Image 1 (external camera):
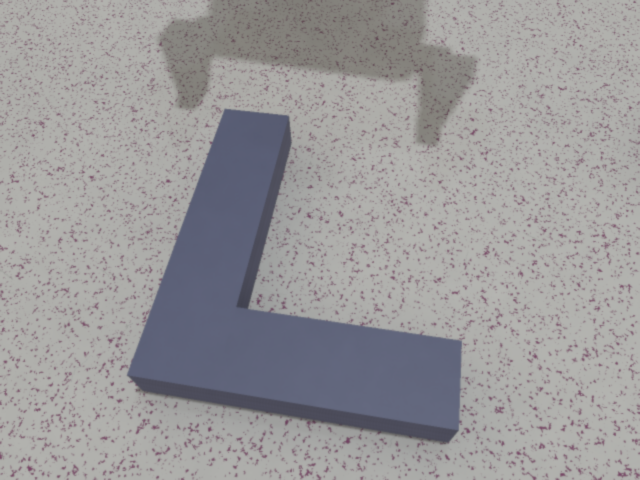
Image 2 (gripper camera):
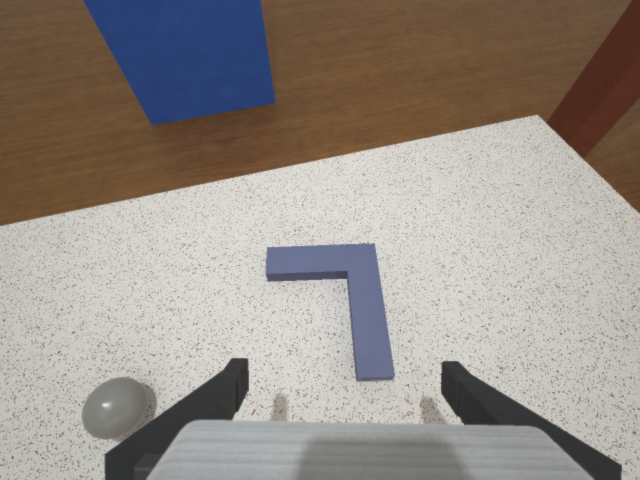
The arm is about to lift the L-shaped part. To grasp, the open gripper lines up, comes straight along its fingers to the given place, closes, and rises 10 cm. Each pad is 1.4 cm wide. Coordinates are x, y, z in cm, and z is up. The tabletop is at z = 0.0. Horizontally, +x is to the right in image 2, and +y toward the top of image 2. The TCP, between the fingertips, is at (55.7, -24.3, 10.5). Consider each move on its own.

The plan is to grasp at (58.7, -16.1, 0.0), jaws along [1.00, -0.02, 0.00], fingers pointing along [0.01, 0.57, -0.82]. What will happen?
A finger hits the table on the way in.

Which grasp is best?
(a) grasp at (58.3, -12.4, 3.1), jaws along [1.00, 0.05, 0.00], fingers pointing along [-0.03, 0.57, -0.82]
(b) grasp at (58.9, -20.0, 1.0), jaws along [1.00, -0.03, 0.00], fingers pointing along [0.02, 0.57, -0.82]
(b)

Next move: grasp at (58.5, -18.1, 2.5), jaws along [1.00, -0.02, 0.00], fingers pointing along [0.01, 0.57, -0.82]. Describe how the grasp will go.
The fingers miss it, and close on air.

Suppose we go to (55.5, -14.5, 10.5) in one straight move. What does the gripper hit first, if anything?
Nothing
